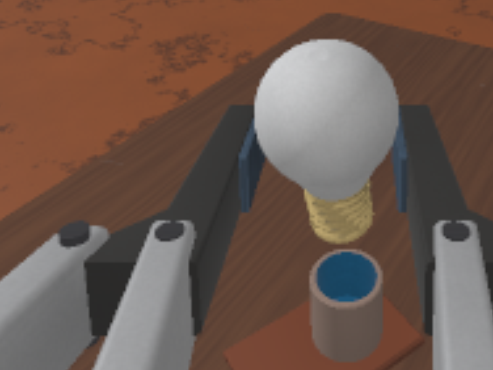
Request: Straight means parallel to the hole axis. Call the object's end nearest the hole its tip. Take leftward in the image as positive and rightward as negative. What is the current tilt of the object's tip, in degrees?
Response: -5°

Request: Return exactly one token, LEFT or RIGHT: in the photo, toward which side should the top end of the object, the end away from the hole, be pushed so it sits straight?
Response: RIGHT

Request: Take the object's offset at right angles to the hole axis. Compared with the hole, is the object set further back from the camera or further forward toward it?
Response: Further forward

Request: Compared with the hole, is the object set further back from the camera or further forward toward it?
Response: Further forward

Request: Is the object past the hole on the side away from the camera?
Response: No

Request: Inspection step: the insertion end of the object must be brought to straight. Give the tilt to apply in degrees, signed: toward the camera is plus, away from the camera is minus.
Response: 11°

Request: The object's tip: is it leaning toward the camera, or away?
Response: away

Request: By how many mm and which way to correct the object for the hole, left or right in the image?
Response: 1.2 mm right

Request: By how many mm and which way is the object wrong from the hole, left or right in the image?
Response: 1.2 mm left

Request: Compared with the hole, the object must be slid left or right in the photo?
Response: Right
